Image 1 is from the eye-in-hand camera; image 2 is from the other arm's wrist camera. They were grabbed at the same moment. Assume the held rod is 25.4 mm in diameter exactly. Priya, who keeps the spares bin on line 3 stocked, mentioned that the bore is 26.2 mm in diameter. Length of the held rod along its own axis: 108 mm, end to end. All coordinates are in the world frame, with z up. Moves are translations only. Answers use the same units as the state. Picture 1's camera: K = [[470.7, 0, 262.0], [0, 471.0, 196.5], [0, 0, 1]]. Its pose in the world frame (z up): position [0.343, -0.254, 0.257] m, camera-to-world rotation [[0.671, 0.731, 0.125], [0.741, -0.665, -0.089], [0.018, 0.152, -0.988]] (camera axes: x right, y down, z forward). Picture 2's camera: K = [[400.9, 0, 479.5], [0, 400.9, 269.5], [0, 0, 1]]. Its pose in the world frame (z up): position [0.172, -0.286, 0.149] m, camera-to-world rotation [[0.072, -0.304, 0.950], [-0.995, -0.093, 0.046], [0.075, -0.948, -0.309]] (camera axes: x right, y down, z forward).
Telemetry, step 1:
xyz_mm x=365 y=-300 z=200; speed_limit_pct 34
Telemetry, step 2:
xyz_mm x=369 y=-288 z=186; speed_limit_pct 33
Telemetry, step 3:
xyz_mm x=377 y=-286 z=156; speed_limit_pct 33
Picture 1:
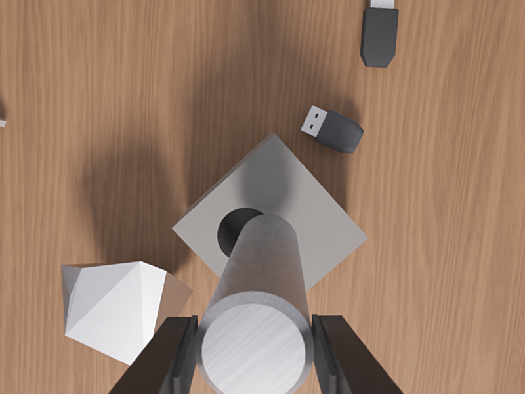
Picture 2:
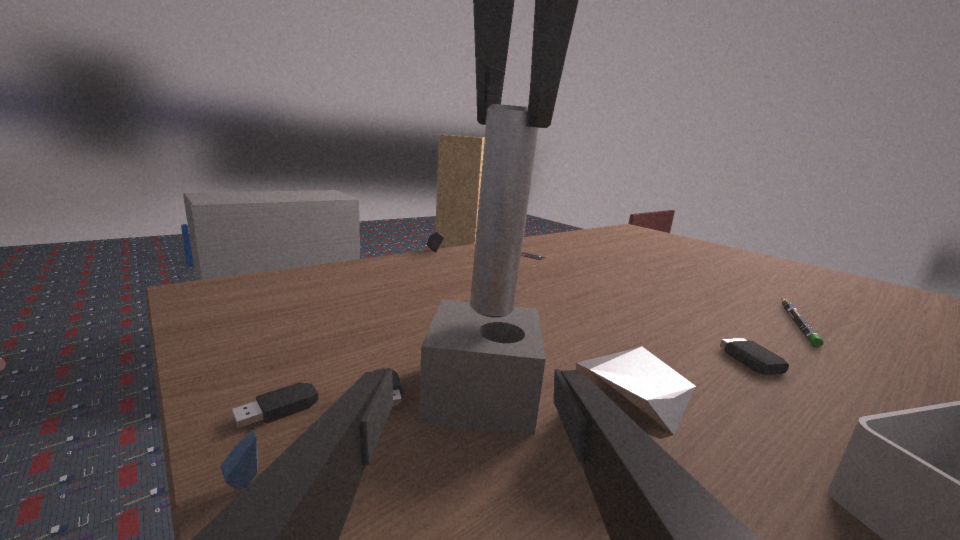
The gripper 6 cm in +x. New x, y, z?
x=437 y=-286 z=156
